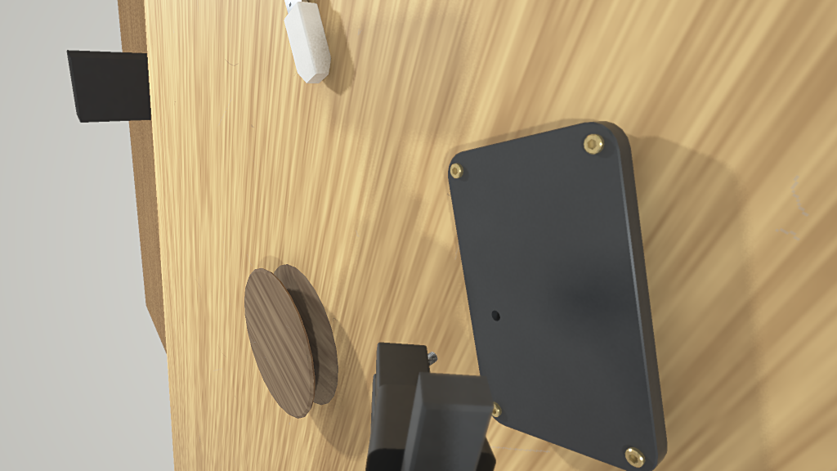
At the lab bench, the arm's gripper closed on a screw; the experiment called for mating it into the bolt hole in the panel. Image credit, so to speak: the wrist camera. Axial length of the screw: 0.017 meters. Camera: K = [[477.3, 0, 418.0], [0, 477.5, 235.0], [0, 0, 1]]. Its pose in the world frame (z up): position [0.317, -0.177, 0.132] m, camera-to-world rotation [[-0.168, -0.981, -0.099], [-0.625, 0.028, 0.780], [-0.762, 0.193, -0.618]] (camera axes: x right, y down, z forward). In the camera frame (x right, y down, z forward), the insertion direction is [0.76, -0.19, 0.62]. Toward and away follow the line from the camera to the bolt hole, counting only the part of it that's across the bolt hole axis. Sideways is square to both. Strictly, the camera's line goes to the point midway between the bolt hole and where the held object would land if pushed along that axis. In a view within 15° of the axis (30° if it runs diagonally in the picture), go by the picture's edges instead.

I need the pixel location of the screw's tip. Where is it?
[433, 356]
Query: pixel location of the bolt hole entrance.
[495, 315]
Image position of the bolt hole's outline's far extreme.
[492, 317]
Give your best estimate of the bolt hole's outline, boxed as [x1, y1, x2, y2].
[491, 310, 500, 321]
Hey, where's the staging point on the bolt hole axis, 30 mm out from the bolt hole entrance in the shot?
[422, 348]
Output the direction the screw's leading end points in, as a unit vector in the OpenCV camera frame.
[0.69, -0.28, 0.67]
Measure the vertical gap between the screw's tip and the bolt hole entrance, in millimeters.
27
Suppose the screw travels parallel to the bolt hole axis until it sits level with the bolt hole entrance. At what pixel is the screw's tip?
[498, 326]
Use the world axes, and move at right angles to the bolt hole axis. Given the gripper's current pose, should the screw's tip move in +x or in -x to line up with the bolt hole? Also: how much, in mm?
3 mm +x
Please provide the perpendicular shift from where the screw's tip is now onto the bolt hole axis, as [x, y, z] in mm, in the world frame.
[3.2, 0.4, 0.0]
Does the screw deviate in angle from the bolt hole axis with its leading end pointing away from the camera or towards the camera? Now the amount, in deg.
Hard to tell from this view: probably between 9.0° towards and 25.0° away. I'd look again from closer, or from another side.
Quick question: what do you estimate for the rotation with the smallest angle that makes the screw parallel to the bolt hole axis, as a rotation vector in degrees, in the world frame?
[-5, 5, 0]
